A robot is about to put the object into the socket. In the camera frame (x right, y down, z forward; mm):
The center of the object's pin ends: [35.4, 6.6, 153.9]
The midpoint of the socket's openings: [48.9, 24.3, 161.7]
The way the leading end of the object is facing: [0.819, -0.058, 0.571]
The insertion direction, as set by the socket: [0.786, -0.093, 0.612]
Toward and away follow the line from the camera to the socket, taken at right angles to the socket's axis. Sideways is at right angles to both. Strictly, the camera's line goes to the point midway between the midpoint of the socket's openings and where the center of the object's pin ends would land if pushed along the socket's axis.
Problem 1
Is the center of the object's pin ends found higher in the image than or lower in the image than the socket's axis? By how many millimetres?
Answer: Higher, 18.9 mm
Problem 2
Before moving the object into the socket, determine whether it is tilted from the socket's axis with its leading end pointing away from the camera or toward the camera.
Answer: Toward
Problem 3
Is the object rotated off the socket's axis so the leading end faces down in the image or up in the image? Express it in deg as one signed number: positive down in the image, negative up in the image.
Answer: 3
